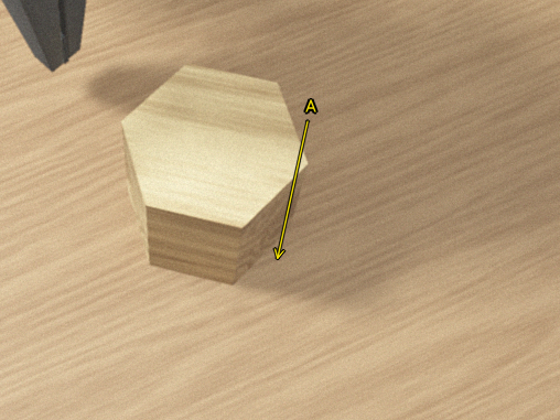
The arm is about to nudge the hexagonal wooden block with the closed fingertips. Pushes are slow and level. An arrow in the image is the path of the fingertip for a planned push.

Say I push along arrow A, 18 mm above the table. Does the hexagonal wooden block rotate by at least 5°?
Yes.
